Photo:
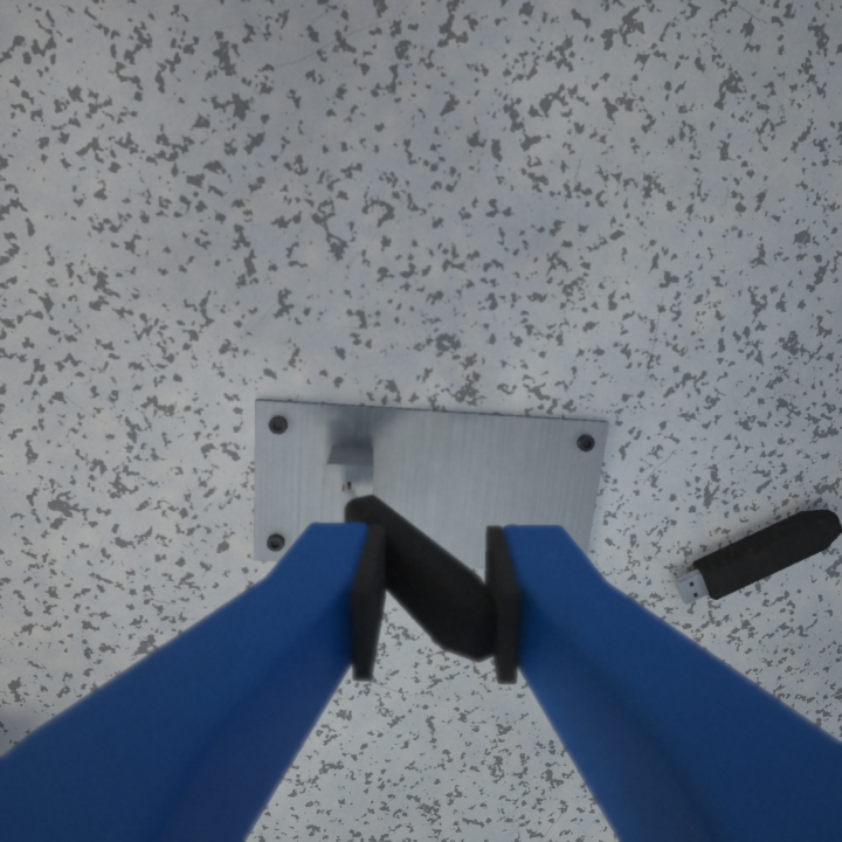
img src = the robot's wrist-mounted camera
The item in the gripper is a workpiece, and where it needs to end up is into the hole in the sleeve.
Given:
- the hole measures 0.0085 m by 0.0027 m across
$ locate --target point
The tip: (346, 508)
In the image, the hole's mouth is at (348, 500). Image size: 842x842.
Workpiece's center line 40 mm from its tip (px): (463, 614)
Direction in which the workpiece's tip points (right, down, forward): [-0.51, -0.22, 0.83]
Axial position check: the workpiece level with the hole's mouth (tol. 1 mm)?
No
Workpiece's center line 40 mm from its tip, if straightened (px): (330, 635)
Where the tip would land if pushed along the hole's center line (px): (349, 489)
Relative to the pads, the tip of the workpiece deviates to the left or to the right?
Left
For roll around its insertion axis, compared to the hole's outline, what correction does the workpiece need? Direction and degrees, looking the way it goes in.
Clockwise 5°
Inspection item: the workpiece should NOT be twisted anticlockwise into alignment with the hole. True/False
True
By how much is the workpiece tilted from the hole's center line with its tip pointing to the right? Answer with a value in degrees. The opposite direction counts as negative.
-26
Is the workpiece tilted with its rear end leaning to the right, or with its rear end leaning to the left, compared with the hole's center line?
Right
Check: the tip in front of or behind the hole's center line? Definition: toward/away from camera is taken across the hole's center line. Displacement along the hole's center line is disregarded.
In front
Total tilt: 26 degrees
